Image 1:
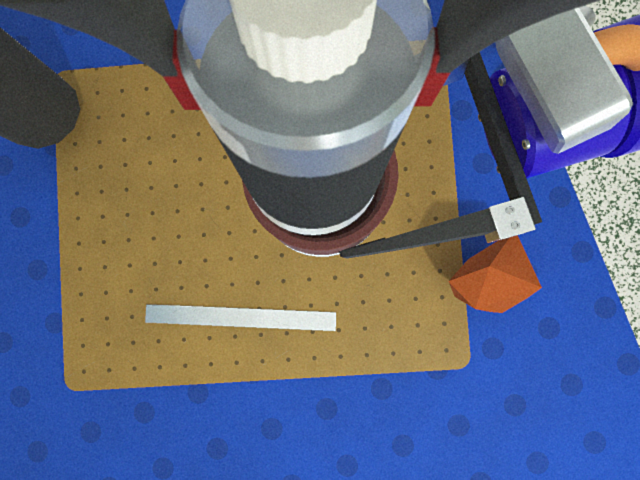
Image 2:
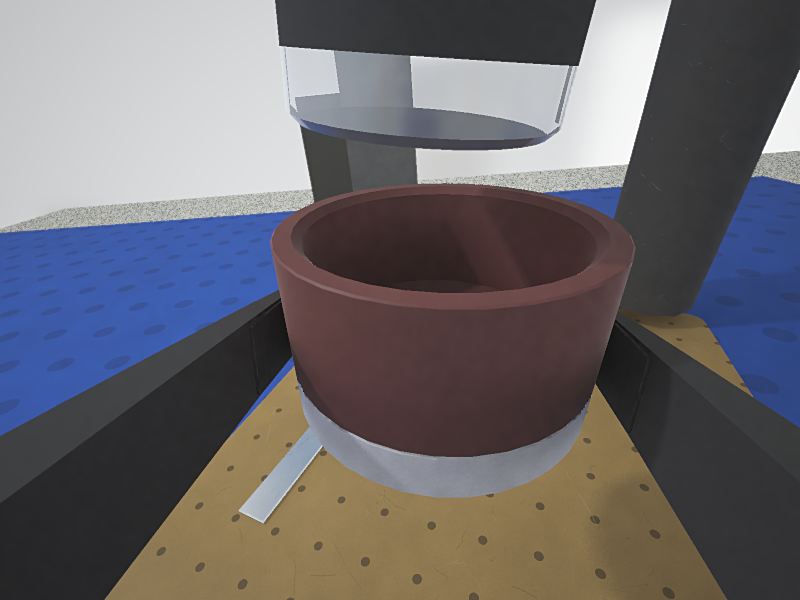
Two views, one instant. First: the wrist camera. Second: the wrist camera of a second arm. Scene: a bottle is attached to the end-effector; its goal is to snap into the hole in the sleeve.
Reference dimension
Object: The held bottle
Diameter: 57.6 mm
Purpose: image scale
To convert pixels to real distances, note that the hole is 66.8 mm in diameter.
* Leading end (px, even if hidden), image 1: (313, 173)
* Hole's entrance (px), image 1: (319, 172)
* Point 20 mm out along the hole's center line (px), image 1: (318, 159)
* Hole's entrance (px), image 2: (444, 221)
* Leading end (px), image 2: (421, 123)
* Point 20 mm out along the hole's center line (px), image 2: (447, 129)
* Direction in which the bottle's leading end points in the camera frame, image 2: [-0.06, 0.83, 0.55]
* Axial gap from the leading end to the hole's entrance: 20.9 mm
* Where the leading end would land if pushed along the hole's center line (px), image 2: (421, 215)
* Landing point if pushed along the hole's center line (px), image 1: (314, 185)
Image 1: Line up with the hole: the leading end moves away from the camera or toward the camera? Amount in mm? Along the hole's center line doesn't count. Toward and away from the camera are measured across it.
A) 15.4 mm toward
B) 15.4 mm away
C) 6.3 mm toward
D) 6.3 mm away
D
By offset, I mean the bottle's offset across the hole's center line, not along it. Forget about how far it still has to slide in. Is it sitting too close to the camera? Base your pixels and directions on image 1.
Yes
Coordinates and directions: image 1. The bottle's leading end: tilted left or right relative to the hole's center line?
Left
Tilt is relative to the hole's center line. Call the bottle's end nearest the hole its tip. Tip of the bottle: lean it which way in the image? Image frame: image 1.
Right
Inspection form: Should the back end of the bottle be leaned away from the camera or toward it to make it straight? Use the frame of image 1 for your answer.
The back end should be leaned 5° toward the camera.
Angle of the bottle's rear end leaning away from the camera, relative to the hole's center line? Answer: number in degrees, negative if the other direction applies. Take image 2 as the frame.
-3
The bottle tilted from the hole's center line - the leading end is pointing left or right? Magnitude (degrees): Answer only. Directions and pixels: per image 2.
5° left
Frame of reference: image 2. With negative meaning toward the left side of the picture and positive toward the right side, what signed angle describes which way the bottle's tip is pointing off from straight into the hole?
-5°
